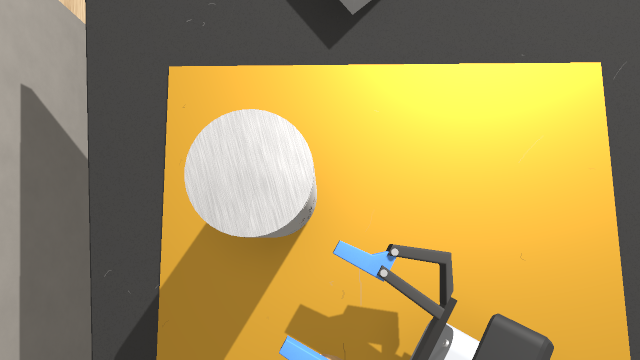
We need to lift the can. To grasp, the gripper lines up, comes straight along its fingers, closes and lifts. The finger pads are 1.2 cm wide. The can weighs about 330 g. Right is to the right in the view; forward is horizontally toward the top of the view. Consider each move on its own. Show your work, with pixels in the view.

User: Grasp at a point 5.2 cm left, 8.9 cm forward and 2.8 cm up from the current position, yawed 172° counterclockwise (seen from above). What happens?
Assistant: Open fingertips: (193, 191) and (256, 113)
Their height above the table: 7.9 cm
Way in: clear.
The fingers overlap it by 0.4 cm from their tips.
They meet a corner or a slope.
That's too steep for friction to hold.
Answer: It slips out as the fingers close.

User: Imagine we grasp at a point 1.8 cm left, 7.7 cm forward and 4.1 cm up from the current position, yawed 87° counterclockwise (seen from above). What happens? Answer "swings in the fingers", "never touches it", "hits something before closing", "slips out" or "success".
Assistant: Open fingertips: (234, 140) and (322, 196)
Their height above the table: 9.3 cm
Way in: a finger hits the can at (245, 128).
Answer: hits something before closing

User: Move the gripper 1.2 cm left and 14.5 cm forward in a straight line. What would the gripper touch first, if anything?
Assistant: Path of the gripper's tip: (310, 294) to (293, 81)
Height above the table: 5.1 cm to 5.1 cm
After 6.6 cm, a finger hits the can at (280, 234).
Answer: The can
